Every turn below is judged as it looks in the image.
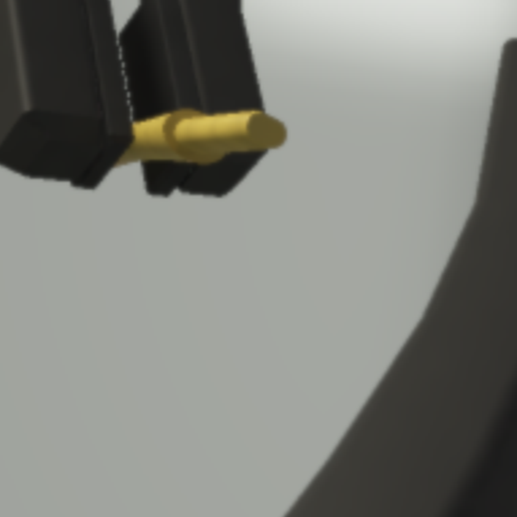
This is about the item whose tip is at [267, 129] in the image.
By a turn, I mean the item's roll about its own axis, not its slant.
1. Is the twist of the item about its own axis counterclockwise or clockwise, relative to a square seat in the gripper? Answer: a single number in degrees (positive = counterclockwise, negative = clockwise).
-18

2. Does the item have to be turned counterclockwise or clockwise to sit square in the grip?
counterclockwise
